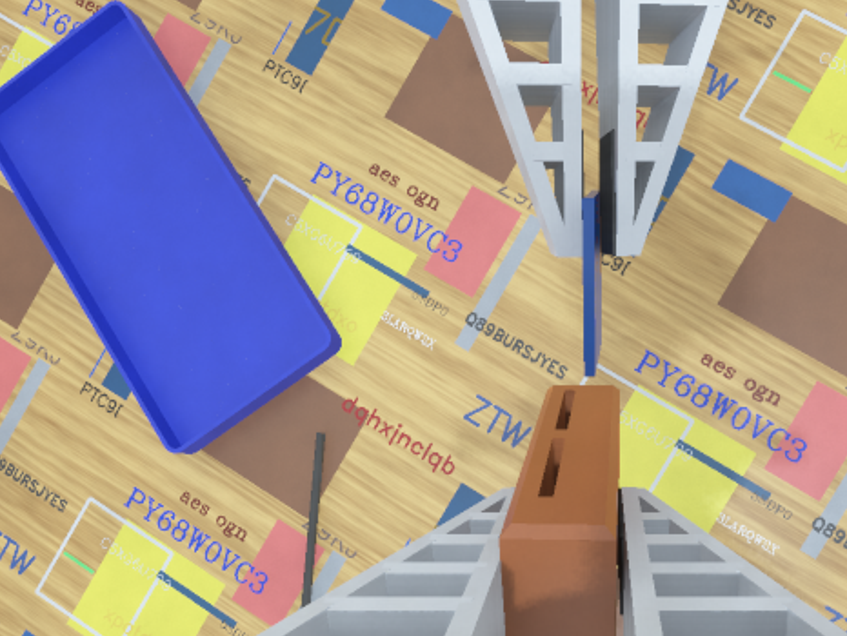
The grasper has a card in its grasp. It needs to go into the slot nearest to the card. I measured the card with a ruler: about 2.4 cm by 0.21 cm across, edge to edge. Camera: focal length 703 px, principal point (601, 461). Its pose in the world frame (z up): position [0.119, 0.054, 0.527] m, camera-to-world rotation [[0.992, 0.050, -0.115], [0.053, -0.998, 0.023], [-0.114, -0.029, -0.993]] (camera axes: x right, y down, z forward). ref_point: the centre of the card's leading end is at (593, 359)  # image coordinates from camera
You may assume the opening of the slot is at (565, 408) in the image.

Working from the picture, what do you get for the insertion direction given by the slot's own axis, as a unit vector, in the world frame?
[0.00, -0.90, -0.43]
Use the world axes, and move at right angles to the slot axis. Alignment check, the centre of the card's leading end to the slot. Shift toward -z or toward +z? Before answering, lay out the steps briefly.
Move to the right ≈ -5.9 mm, along [0.99, 0.07, -0.14]
Move further from the camera ≈ -1.3 mm, along [-0.16, 0.43, -0.89]
z: -5.9 × -0.14 + -1.3 × -0.89 = 2.0 mm
=> +z
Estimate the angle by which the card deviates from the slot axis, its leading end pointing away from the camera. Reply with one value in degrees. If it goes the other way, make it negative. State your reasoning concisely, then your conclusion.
If it were straight, the card would be seen about 74° from end-on
It's seen about 74° from end-on
Its back end leans 74 - 74 = 0°
=> 0
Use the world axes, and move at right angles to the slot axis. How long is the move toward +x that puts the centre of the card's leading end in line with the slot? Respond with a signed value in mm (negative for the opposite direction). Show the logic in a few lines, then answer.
Move to the right ≈ -5.9 mm, along [0.99, 0.07, -0.14]
Move further from the camera ≈ -1.3 mm, along [-0.16, 0.43, -0.89]
x: -5.9 × 0.99 + -1.3 × -0.16 = -5.6 mm
=> -5.6
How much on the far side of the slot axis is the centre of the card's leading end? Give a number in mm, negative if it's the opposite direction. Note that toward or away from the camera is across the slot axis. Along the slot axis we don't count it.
1.3
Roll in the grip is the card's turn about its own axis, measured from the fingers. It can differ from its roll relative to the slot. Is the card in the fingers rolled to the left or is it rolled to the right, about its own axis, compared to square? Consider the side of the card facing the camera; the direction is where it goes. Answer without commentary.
left
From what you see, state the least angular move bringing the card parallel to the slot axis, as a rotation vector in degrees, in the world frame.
[0, 0, 0]
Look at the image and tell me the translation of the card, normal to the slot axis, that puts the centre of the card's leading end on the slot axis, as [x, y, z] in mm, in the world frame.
[-5.6, -1.0, 2.0]
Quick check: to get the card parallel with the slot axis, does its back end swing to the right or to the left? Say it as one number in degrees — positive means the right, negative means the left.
0
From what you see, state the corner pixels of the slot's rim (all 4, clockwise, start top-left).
(564, 390), (575, 390), (567, 430), (554, 429)
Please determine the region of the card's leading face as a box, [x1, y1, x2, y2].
[584, 344, 601, 377]
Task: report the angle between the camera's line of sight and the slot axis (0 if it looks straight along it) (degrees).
70
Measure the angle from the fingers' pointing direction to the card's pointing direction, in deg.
5
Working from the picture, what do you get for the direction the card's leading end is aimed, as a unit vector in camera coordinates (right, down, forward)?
[0.00, 0.91, 0.41]
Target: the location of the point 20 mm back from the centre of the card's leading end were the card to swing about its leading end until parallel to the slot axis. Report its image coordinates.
(592, 259)
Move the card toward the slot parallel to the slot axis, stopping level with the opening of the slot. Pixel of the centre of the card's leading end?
(593, 406)
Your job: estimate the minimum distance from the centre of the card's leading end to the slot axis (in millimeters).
6.0
